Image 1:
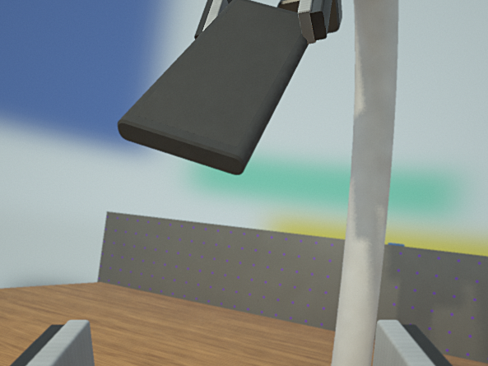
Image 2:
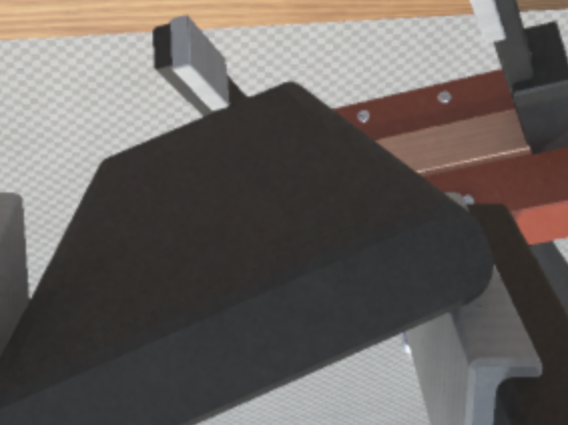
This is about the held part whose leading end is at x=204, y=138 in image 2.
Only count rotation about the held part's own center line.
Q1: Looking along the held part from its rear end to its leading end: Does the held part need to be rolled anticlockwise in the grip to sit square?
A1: no

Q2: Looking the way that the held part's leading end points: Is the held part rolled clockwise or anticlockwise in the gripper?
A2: anticlockwise

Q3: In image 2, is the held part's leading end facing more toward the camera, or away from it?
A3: away

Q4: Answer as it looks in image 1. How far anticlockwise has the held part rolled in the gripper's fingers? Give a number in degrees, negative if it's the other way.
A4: -23
